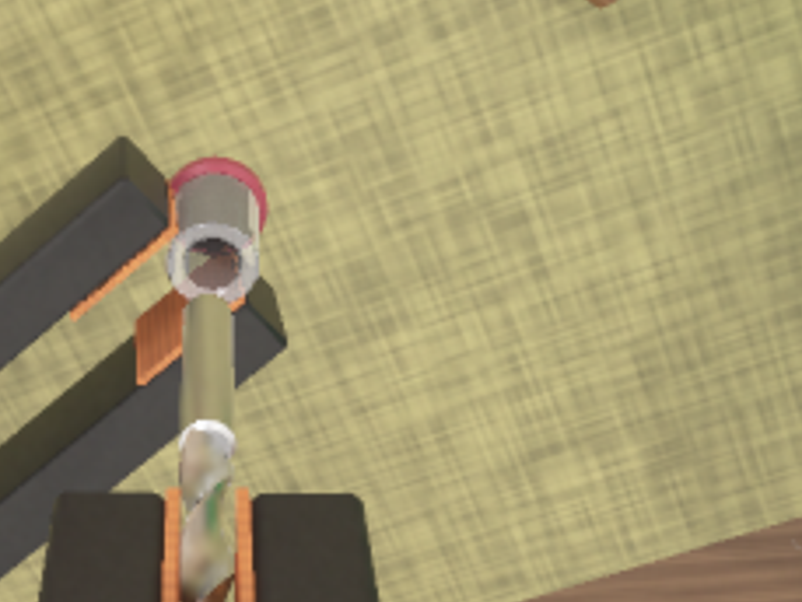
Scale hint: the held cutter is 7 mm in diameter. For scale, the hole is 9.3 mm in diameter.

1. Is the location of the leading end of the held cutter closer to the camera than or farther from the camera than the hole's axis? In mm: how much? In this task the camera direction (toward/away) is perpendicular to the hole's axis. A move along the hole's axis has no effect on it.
Closer, 4.9 mm
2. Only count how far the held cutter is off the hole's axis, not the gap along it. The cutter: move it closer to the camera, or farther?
Farther
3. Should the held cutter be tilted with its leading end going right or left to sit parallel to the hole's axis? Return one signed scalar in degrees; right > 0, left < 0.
1
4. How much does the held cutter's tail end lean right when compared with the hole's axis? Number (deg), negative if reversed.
1
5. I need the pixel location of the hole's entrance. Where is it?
(212, 266)
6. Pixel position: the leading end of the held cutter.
(207, 312)
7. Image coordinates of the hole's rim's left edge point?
(183, 264)
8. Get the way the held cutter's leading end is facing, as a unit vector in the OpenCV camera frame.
[0.04, -0.42, 0.91]
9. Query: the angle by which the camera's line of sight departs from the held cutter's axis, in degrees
29 deg
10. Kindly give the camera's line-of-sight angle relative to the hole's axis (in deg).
27 deg
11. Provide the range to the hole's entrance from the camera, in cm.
23.1 cm
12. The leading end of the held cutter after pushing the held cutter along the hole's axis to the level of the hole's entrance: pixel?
(211, 238)
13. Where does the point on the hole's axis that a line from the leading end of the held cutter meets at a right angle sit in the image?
(209, 342)
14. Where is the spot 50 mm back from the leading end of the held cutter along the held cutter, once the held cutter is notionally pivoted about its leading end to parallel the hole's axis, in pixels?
(197, 530)
